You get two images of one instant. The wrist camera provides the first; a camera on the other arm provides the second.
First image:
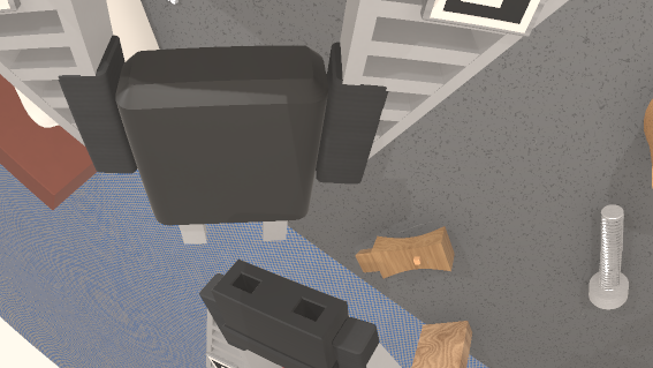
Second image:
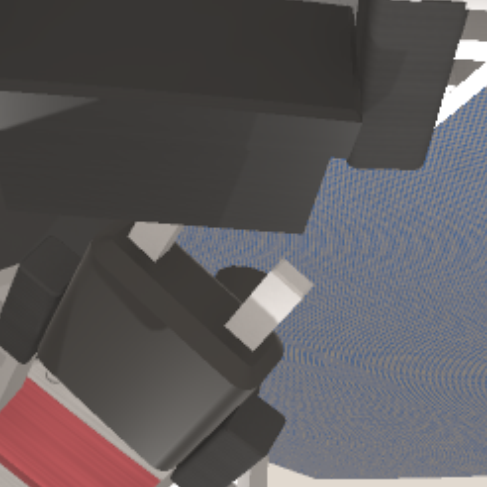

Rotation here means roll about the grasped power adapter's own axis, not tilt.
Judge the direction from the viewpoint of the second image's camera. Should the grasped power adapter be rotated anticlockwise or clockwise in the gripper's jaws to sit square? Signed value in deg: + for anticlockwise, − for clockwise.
6

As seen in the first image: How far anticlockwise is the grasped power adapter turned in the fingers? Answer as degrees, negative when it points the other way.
6
